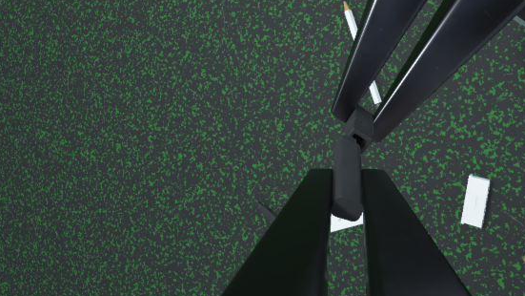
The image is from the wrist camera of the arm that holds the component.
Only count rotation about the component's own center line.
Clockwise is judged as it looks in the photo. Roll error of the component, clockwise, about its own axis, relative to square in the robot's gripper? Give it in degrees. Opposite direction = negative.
19
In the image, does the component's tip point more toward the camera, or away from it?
away
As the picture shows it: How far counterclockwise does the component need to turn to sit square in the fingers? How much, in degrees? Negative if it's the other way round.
19
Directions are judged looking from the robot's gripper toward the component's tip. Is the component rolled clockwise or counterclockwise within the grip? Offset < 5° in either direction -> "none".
clockwise
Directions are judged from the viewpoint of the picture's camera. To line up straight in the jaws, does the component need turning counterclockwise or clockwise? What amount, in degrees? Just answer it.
counterclockwise, 19°
